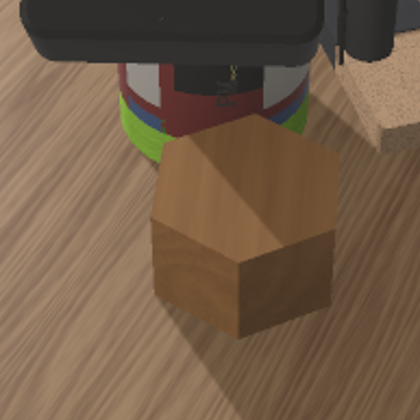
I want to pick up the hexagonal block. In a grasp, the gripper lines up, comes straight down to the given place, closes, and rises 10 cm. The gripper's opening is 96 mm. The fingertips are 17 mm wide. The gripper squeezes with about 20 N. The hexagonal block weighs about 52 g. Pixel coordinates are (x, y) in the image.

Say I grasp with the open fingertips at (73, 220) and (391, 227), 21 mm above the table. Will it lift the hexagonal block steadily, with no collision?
Yes
